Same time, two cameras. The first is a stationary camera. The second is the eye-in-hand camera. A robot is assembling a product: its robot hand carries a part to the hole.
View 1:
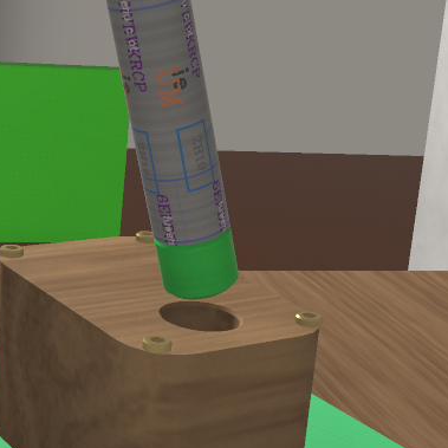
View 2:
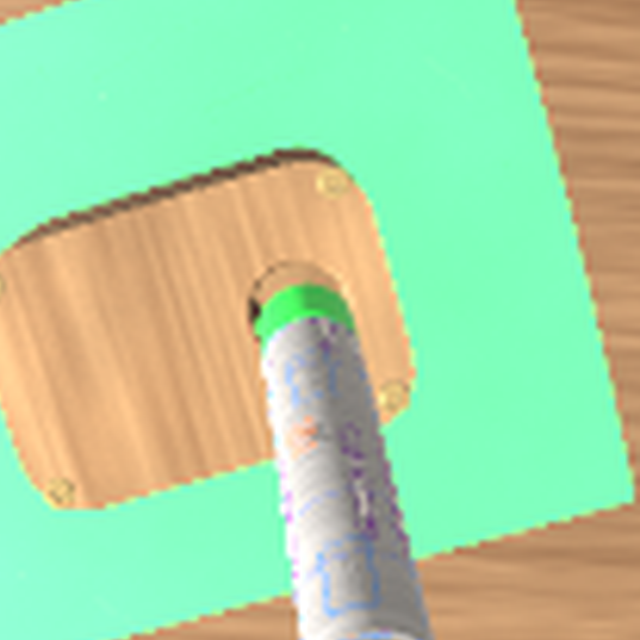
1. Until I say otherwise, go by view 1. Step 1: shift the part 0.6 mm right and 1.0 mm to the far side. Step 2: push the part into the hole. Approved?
No. Swing the part's rear end 14.6° right and 10.0° to the far side, pivoting on its leading end. Then make that move, and push it straight in.
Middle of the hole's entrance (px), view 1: (200, 315)
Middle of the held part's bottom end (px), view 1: (201, 282)
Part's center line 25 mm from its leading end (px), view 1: (182, 179)
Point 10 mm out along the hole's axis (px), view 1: (205, 273)
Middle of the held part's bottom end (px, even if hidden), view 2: (305, 323)
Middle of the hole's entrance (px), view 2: (300, 310)
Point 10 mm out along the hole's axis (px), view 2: (302, 320)
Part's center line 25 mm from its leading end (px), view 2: (320, 394)
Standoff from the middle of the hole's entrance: 8.0 mm
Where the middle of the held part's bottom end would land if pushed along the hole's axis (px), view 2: (304, 316)
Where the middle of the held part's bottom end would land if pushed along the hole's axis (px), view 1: (197, 317)
